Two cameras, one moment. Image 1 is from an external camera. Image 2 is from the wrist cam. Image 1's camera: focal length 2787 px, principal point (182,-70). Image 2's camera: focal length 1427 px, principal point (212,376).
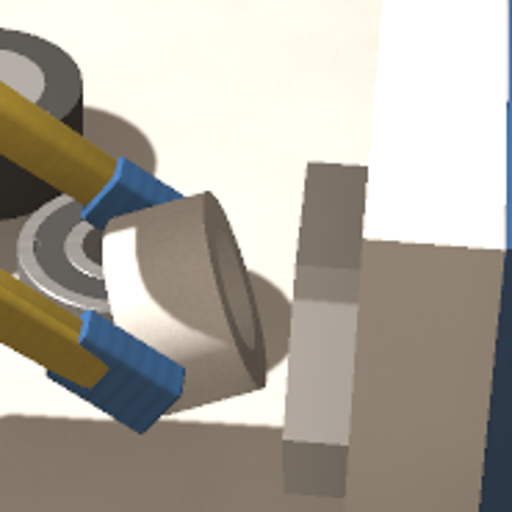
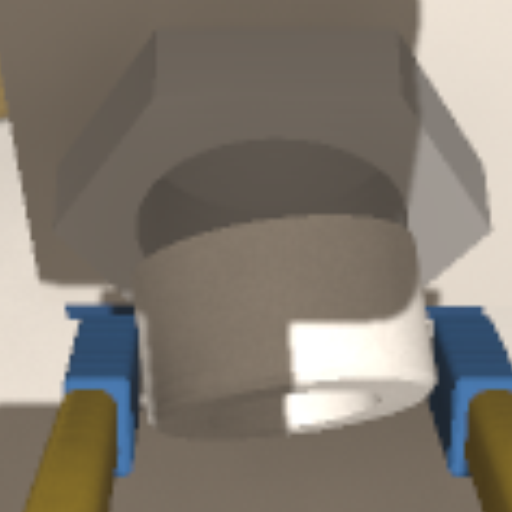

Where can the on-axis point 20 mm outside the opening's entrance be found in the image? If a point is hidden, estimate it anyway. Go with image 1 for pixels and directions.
(178,317)
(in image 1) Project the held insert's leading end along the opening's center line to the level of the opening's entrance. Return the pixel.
(297,294)
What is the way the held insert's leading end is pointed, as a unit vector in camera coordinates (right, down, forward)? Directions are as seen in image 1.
[0.95, -0.29, -0.15]
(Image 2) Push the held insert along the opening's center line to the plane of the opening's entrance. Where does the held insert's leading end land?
(271,196)
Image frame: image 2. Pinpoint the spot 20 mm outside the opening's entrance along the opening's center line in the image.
(274,361)
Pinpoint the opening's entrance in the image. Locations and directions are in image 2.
(271,230)
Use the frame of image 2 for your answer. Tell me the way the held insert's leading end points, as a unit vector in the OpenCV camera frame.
[-0.12, -0.97, 0.21]
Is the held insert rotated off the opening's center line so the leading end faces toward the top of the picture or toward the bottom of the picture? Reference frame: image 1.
Up
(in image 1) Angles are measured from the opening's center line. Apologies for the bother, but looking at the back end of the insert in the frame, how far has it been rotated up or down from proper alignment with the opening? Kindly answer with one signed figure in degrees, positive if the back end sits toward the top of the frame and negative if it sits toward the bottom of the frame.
-20°
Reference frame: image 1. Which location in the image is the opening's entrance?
(295,327)
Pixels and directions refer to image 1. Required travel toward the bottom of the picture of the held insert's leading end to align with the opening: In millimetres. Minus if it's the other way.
6
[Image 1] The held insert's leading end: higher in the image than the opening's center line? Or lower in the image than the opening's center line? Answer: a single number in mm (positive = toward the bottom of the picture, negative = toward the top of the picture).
-6
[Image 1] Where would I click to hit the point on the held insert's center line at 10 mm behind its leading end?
(179,305)
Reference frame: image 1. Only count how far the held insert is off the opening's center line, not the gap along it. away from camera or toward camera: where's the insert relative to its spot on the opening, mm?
toward camera, 4 mm
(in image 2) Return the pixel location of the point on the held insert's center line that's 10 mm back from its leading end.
(283,343)
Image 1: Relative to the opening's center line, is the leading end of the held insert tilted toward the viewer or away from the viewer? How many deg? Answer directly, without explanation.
7° toward
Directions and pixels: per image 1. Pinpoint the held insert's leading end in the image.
(235,289)
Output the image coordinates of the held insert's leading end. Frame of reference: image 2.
(272,263)
